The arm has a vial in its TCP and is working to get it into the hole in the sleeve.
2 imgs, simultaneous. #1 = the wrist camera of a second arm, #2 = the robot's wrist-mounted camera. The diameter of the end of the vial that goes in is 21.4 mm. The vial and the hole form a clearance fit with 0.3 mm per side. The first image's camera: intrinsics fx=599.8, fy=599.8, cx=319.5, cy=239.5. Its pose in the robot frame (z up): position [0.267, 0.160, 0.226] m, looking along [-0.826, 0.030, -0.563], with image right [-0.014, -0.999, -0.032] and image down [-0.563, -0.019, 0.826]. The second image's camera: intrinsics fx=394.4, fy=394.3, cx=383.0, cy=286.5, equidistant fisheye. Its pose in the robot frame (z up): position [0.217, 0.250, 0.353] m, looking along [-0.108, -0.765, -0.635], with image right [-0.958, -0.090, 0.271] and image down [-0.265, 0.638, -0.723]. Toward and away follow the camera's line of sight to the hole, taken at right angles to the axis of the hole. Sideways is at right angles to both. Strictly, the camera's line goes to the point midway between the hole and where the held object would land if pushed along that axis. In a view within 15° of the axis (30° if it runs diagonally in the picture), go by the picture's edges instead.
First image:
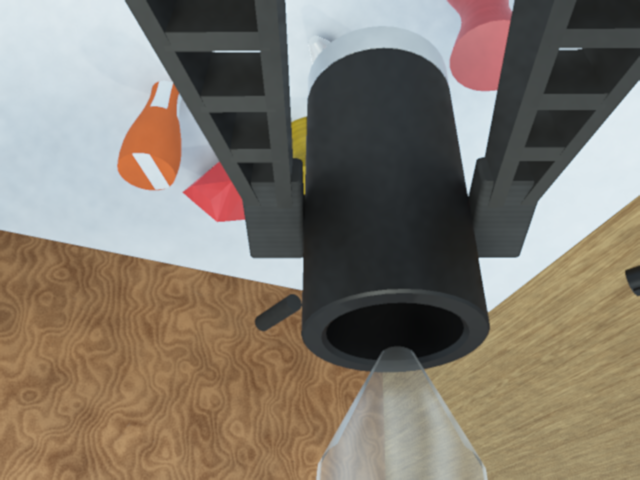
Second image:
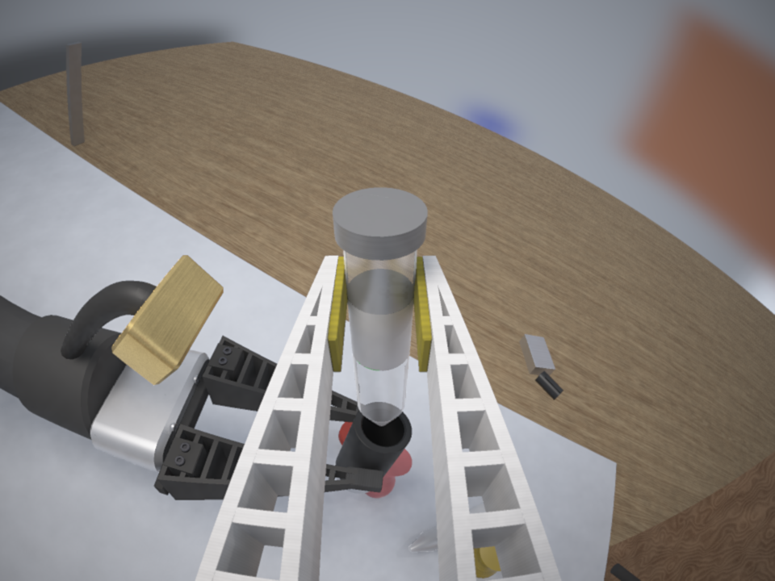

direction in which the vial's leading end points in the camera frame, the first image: [0.08, -0.64, 0.76]
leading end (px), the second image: (381,421)
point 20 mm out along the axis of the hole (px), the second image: (395,405)
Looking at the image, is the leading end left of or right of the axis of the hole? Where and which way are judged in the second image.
left
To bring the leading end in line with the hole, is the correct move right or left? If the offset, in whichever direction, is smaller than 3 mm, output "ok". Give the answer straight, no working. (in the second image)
ok
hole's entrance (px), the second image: (383,426)
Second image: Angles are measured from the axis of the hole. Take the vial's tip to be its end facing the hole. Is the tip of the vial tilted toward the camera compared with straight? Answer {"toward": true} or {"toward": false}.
{"toward": false}
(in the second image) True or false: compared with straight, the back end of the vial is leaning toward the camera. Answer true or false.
true
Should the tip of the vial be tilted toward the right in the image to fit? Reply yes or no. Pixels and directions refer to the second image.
no
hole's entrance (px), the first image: (394,337)
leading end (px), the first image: (397,357)
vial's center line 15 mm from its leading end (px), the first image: (399,447)
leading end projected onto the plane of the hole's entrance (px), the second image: (379,425)
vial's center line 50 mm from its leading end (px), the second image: (381,359)
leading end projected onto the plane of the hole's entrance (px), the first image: (395,331)
